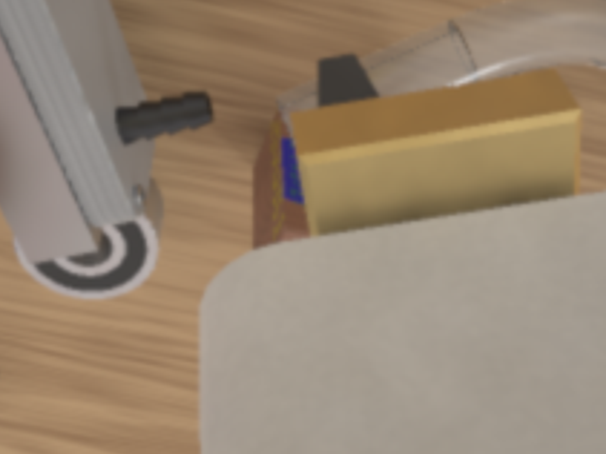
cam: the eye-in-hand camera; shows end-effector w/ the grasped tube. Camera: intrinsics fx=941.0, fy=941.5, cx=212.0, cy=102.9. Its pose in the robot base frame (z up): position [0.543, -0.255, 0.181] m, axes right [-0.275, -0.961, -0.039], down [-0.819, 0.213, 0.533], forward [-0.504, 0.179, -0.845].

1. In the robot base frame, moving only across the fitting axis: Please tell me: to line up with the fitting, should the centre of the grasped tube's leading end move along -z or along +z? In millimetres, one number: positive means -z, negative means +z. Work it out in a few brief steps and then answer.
Move down in the image ≈ -7.2 mm, along [-0.85, 0.00, 0.53]
Move farther from the camera ≈ 12.7 mm, along [-0.53, 0.00, -0.85]
z: -7.2 × 0.53 + 12.7 × -0.85 = -14.6 mm
=> 14.6
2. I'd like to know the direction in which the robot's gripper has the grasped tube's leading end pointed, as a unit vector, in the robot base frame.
[-0.15, 0.98, 0.14]
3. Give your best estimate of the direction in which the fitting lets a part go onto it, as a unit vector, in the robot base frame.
[0.00, 1.00, 0.00]
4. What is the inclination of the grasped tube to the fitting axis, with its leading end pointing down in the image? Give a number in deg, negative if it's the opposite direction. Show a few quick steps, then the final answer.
Leading end at (289,129)
30 mm back along its center line: (450,59)
If it were straight, that would be at (462,92)
The difference has a component of 35.2 px up in the image
At about 5.86 px/mm, that's 35.2 / 5.86 = 6.0 mm
Its rear end leans asin(6.0 / 30) = 12° that way, so its leading end points down in the image
=> 12
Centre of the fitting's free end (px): (209,106)
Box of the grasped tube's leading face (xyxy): [275, 96, 304, 162]
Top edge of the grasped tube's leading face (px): (275,96)
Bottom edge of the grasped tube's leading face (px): (304,161)
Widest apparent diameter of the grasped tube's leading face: 71 px
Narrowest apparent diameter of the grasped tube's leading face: 5 px
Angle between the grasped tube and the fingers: 95°
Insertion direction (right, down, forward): [-0.96, 0.21, 0.18]
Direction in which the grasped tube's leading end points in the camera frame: [-0.91, 0.40, 0.13]
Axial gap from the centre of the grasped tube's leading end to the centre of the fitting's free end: 15.5 mm
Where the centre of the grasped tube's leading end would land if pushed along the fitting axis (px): (205,147)
